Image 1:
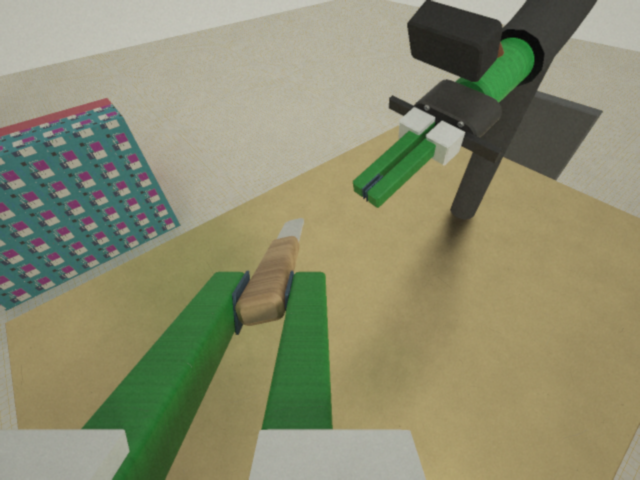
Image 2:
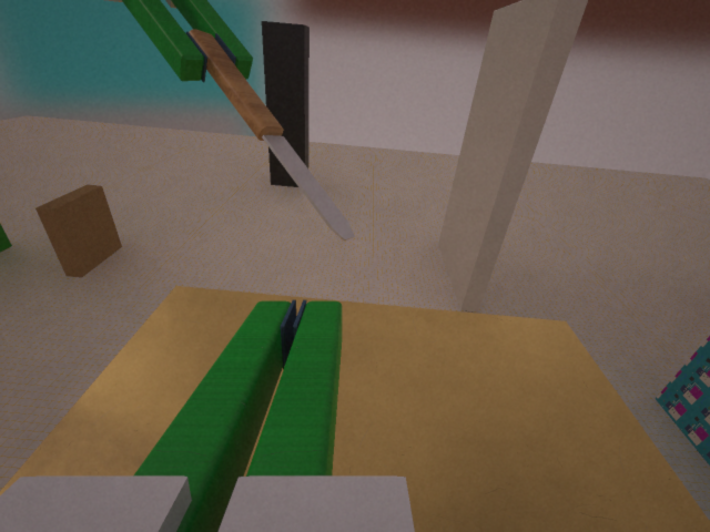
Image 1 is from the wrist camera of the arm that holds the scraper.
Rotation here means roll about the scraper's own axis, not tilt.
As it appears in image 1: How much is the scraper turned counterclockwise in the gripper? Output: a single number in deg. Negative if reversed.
13

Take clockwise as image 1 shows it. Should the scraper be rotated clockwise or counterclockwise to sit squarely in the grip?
Clockwise

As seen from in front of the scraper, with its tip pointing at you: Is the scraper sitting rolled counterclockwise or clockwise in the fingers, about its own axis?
Clockwise

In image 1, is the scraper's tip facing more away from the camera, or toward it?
Away
